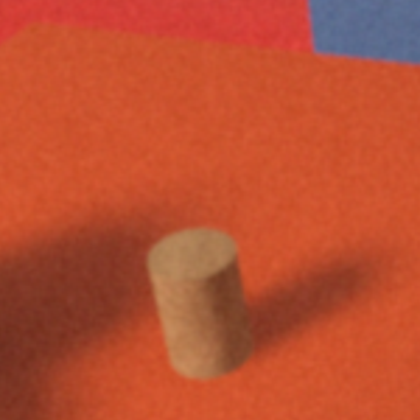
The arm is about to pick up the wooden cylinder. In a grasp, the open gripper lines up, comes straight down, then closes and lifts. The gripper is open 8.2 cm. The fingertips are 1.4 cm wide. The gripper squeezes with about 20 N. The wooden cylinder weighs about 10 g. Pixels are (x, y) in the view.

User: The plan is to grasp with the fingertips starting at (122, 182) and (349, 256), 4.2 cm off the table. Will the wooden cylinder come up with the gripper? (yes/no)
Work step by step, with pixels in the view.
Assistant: Way in: clear.
Between the pads: nothing. They close 0.6 cm short of it.
Answer: no
